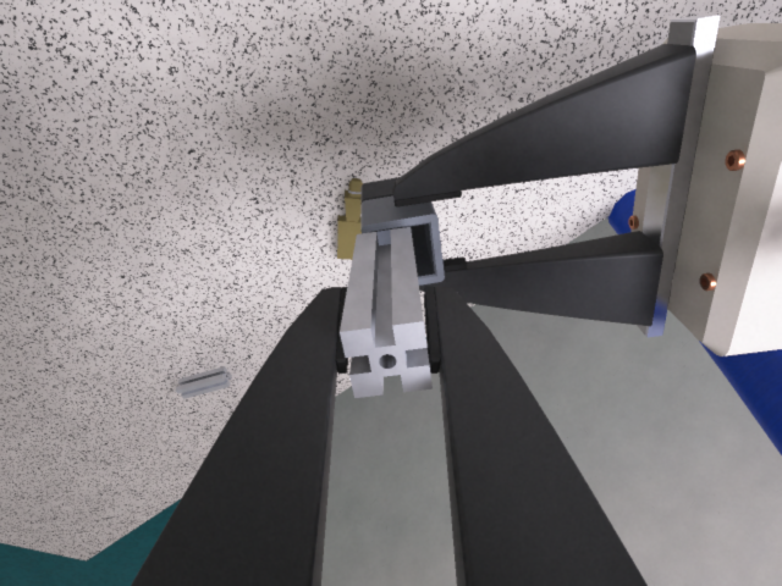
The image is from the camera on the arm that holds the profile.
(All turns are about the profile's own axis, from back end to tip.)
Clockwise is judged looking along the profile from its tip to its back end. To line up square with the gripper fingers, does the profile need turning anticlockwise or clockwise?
anticlockwise

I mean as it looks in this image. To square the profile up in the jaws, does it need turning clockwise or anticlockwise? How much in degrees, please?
8 degrees clockwise

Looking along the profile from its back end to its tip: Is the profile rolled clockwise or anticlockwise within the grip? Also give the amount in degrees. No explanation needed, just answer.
8 degrees anticlockwise

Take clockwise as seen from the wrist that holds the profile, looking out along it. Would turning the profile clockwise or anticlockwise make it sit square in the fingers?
clockwise
